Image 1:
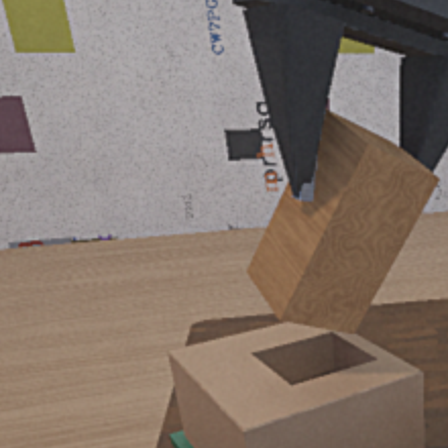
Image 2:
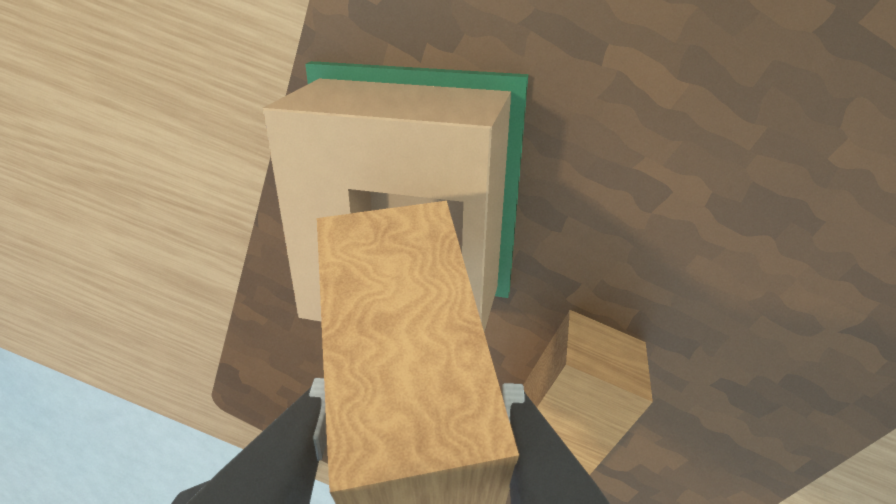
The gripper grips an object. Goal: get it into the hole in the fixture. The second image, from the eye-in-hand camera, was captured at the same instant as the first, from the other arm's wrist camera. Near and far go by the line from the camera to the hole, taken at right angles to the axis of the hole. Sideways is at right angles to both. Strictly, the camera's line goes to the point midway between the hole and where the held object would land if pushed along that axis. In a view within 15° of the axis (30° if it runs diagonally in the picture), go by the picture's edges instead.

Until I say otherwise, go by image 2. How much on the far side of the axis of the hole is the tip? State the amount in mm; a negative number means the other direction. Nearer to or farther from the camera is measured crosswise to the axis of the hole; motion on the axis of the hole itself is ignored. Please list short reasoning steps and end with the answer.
Image 2: tip at x=388, y=252, hole at x=406, y=247
Image 1: tip at x=300, y=303, hole at x=313, y=356
Let g be the gap along the axis, d the offset away from image 2's camera, and s the offset to the right in image 2
s ≈ -4.2 mm
In image 2 it looks 4.4 mm out along the axis: 0.57 g + 0.82 d + 0.02 s = 4.4
In image 1 it looks 23.3 mm out along the axis: 0.92 g - 0.4 d - 0.03 s = 23.3
Solving: g = 21.2 mm, d = -9.2 mm
So: -9.2
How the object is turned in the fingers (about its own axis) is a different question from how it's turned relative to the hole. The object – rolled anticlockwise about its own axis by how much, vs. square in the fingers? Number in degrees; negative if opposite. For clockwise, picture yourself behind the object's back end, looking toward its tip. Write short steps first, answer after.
Across its tip, its midline runs from x=327, y=261 to x=446, y=243
Square in the fingers, that would run from x=327, y=261 to x=446, y=243
So it's rolled about 0°
So: 0
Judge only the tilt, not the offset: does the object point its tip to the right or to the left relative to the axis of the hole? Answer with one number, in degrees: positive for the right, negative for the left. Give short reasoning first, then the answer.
Tip at x=388, y=252
50 mm back along its center line: x=411, y=397
If it were straight, that would be at x=318, y=357
The difference has a component of 102.1 px to the right
At about 4.07 px/mm, that's 102.1 / 4.07 = 25.1 mm
Its back end leans asin(25.1 / 50) = 30° that way, so its tip points to the left
So: -30
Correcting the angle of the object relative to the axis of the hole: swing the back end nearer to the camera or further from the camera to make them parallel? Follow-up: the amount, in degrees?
4° nearer
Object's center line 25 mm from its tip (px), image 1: x=325, y=254
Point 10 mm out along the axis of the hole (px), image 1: x=311, y=334
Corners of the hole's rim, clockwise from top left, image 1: x=250, y=353, x=332, y=331, x=378, y=359, x=291, y=385
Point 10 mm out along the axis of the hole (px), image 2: x=397, y=261
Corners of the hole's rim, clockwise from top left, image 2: x=348, y=188, x=463, y=201, x=460, y=301, x=357, y=286
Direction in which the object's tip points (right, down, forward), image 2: [-0.19, -0.74, 0.65]
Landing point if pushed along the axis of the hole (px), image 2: x=407, y=222
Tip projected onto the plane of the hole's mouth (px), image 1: x=304, y=348
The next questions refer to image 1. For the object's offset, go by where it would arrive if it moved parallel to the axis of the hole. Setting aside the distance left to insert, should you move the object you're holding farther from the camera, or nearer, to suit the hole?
Nearer
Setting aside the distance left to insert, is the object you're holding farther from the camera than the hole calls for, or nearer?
Farther
